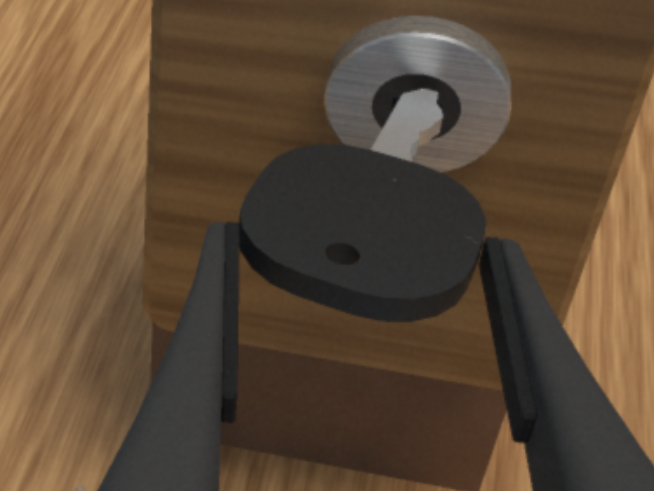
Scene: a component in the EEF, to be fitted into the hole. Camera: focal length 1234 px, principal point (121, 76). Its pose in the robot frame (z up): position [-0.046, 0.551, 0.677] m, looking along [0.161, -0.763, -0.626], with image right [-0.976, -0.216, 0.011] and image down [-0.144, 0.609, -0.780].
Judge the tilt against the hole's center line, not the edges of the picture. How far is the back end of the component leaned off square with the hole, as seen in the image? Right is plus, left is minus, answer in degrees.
-13.0°
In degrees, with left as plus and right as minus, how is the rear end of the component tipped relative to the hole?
+13.0°
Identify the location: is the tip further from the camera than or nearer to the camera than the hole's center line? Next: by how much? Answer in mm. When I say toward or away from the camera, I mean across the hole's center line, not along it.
nearer, 3 mm
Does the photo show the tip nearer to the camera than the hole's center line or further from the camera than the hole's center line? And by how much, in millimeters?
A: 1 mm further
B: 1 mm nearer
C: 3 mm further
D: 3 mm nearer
D
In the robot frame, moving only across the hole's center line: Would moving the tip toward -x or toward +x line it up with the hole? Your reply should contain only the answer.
+x
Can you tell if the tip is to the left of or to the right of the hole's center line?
right
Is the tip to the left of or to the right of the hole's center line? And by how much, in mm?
right, 2 mm
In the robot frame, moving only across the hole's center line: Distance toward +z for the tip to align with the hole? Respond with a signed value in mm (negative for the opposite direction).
-4
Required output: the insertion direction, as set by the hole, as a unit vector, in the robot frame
[0.00, -1.00, 0.00]
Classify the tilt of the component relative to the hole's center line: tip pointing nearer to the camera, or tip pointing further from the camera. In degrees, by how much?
further, 9.4°
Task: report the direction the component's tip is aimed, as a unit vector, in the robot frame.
[-0.24, -0.96, -0.13]
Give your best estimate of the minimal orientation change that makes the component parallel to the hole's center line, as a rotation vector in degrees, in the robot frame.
[-7, 0, 14]
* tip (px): (429, 97)
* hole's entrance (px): (415, 108)
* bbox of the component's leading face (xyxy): [421, 88, 438, 106]
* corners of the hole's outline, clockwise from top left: (393, 97), (441, 104), (438, 118), (390, 111)
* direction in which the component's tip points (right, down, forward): [0.44, -0.45, 0.78]
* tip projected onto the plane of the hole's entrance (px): (430, 90)
